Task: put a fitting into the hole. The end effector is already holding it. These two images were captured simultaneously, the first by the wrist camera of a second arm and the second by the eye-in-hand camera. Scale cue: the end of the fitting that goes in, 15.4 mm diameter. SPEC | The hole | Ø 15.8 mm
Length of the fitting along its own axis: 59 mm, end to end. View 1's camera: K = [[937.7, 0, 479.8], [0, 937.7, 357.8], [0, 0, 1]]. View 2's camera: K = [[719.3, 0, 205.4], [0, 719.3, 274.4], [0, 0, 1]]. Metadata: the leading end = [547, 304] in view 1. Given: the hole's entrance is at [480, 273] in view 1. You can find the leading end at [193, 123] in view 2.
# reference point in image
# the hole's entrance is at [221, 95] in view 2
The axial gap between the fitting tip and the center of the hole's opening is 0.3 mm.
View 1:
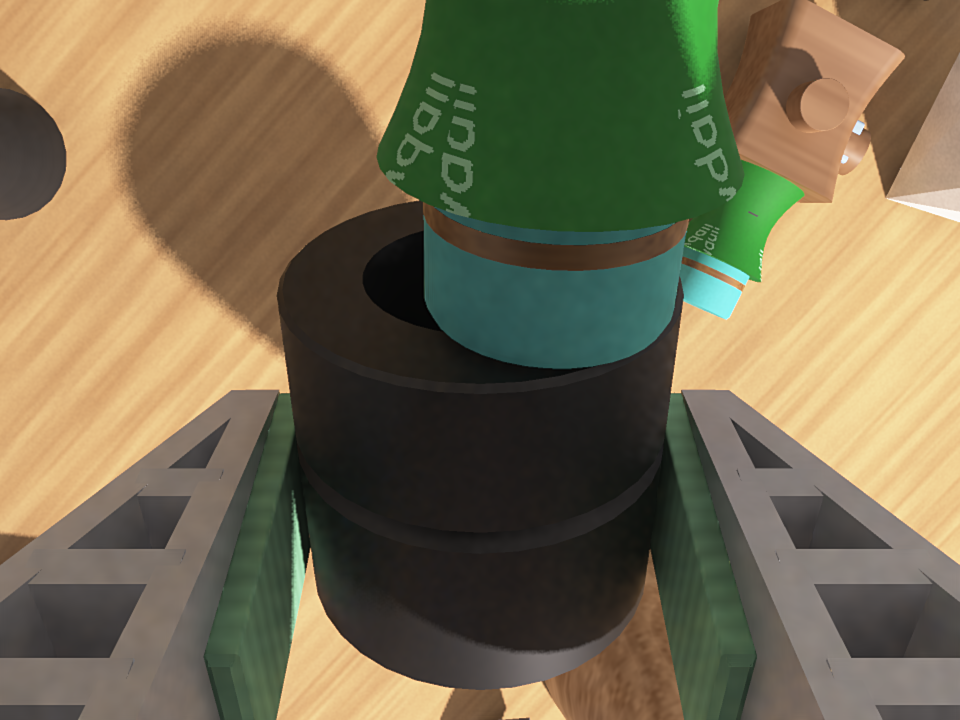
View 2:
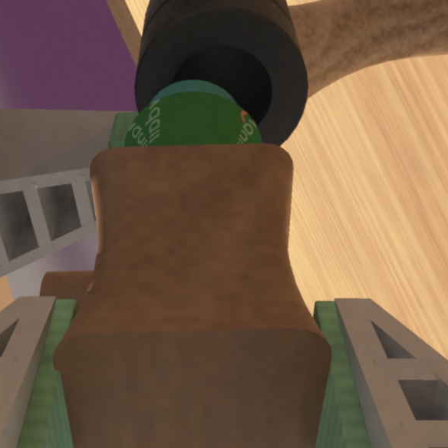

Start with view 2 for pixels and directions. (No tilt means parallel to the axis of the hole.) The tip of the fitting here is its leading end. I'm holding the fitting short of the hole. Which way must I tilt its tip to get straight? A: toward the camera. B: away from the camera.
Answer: B
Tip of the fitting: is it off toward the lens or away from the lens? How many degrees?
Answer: Toward the lens, 2°
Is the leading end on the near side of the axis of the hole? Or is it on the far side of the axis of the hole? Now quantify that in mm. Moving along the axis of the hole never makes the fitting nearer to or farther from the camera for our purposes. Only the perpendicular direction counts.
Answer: far side, 4.5 mm
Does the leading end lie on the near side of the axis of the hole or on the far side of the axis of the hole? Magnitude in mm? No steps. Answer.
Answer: far side, 4.5 mm
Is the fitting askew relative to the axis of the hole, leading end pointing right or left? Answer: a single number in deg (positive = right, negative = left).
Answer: 0
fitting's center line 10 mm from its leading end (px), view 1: [559, 150]
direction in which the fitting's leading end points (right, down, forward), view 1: [-0.03, 0.84, 0.54]
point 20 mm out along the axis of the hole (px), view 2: [225, 160]
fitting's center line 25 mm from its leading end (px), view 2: [193, 216]
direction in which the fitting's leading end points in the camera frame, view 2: [-0.02, -0.65, 0.76]
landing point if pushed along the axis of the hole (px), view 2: [193, 122]
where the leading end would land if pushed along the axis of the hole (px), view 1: [547, 308]
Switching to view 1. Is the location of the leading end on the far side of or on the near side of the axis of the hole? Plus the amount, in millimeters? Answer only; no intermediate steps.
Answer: near side, 4.6 mm
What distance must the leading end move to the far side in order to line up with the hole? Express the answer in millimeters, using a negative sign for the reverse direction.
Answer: +4.6
